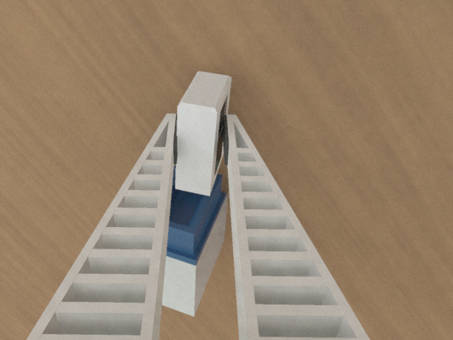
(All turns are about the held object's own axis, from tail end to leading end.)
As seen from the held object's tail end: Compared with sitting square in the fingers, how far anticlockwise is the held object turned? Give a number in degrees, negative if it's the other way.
-13.5

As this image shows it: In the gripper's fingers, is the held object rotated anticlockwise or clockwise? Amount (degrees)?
13.5 degrees clockwise
